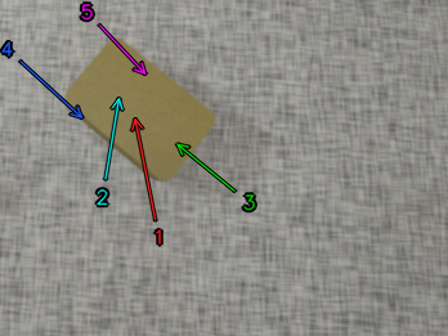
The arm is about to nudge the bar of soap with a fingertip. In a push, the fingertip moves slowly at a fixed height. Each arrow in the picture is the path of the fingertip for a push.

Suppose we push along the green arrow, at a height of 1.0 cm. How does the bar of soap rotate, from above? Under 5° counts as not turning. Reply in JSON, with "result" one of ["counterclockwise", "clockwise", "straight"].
{"result": "straight"}
